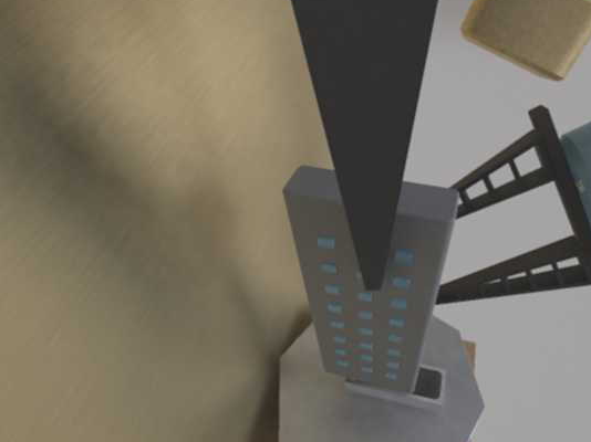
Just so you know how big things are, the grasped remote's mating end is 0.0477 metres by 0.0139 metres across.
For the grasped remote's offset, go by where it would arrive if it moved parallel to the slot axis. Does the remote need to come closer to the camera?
No.

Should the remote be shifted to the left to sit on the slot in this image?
No

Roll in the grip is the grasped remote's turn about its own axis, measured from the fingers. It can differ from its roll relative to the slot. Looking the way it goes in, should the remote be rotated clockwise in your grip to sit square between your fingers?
No

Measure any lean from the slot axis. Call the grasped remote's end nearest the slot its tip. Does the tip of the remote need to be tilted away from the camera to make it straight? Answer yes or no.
yes

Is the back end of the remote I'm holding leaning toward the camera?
No.

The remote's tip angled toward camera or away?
toward
